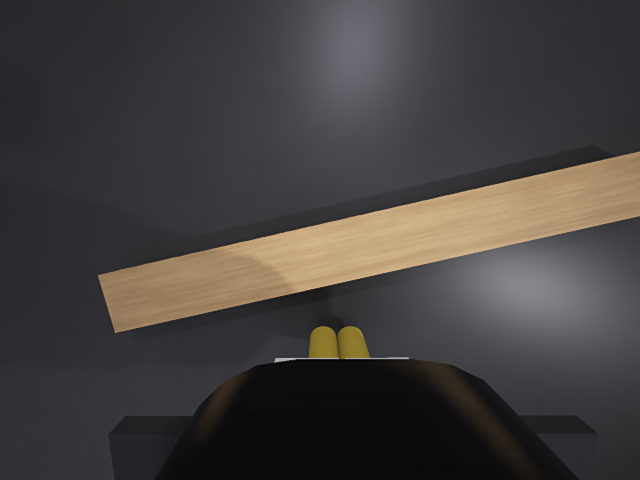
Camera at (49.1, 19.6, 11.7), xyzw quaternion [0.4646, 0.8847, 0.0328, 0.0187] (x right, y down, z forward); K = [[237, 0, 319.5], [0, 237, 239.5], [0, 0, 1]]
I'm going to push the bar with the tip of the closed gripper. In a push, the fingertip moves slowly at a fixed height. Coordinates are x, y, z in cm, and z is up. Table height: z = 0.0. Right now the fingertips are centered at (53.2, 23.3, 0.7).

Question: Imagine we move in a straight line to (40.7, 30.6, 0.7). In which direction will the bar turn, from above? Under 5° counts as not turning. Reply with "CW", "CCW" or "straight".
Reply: straight

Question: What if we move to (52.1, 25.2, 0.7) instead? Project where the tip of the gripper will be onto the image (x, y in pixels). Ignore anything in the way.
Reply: (381, 341)
